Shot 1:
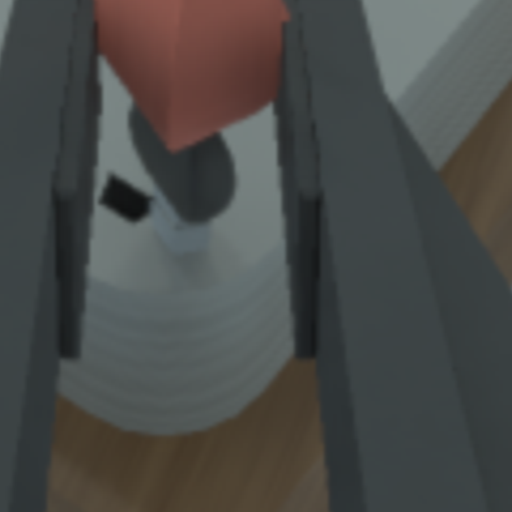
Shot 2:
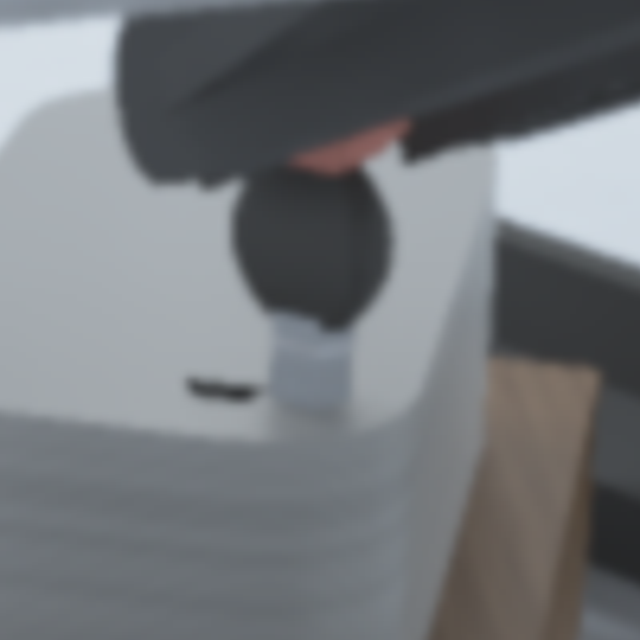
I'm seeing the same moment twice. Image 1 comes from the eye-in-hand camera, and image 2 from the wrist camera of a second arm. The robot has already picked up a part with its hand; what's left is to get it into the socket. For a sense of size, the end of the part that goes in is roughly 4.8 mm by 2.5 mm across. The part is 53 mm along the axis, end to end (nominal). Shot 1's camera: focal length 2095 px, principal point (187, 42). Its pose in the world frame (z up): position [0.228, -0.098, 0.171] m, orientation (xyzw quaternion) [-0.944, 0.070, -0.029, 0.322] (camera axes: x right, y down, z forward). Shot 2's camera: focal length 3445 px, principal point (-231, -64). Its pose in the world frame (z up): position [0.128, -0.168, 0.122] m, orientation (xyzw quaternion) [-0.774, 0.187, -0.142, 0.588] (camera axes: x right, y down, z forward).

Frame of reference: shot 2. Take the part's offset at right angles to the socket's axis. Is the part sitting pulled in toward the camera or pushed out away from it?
Pulled in toward the camera, 0.9 mm.
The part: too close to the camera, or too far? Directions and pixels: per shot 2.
Too close
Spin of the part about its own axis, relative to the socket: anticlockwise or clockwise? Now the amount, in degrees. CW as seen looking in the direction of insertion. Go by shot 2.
clockwise, 23°
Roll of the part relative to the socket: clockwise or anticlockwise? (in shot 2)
clockwise
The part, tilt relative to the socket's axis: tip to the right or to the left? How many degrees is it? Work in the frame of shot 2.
0°
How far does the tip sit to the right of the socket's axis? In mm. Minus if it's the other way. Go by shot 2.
+4.6
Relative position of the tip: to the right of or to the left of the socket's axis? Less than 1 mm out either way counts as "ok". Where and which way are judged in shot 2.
right
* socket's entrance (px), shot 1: (126, 201)
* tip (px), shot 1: (177, 232)
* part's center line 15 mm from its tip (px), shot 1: (184, 104)
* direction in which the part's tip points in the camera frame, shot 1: [-0.04, 0.64, 0.77]
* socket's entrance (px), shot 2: (223, 391)
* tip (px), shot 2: (302, 398)
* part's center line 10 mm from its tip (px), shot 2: (311, 233)
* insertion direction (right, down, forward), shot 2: [0.00, 0.96, 0.27]
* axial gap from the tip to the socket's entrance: 0.2 mm
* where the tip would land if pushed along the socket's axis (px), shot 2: (302, 402)
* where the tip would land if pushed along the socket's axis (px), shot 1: (176, 234)
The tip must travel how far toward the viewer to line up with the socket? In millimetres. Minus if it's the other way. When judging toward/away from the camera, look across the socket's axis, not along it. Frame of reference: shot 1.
-2.9
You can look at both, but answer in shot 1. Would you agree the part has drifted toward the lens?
Yes
